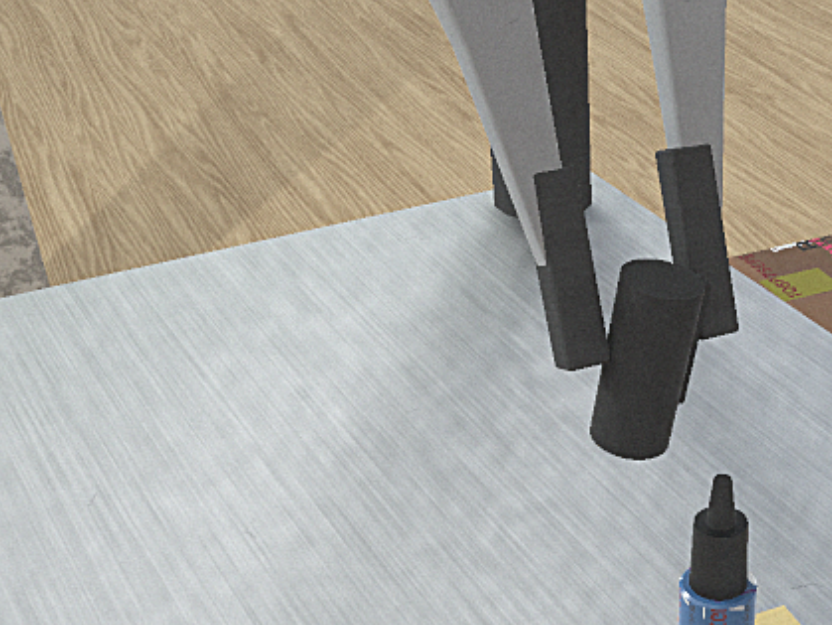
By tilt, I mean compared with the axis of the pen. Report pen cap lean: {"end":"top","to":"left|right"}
{"end":"top","to":"right"}
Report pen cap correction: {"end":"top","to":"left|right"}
{"end":"top","to":"left"}
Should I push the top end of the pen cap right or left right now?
Left
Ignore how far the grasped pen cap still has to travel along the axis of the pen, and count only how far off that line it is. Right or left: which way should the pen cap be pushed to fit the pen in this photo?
It should be pushed to the right.
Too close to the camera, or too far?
Too far.
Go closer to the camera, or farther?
Closer.
